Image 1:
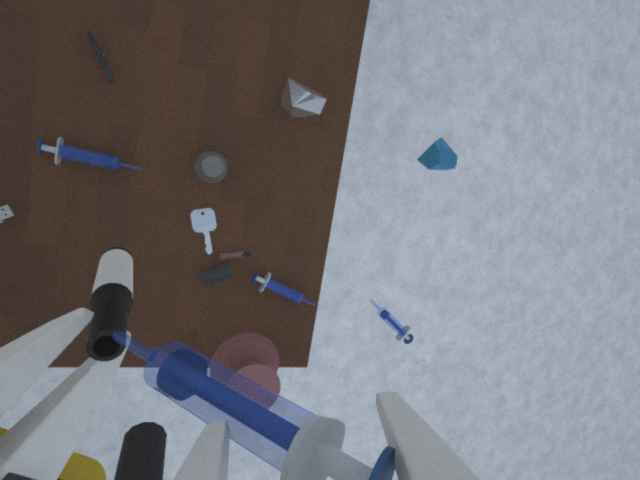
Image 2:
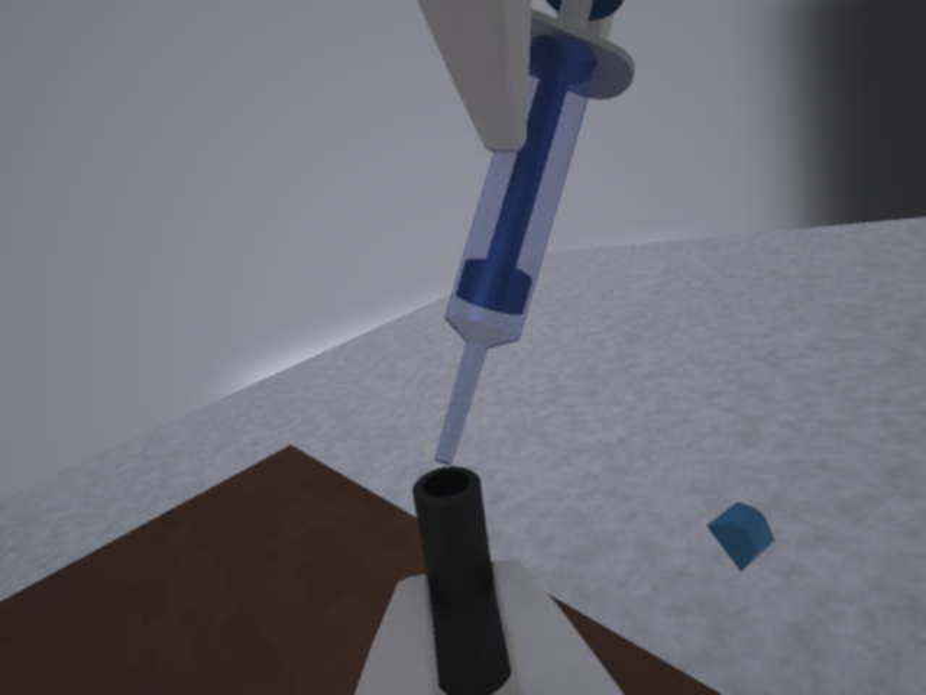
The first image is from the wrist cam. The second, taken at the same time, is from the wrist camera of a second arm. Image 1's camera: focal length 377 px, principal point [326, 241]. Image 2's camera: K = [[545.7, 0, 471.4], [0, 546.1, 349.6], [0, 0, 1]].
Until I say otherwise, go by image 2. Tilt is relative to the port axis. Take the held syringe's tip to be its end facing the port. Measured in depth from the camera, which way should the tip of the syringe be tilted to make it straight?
Away from the camera

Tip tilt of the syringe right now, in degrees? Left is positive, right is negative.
+25°

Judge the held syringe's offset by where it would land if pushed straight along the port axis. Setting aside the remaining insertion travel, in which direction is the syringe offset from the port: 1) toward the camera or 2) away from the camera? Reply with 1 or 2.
2
